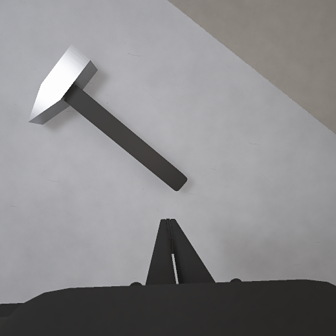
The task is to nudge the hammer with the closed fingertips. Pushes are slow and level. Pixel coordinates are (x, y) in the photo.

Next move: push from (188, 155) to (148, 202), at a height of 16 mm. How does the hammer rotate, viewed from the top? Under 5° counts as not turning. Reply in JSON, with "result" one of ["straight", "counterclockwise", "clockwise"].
{"result": "clockwise"}
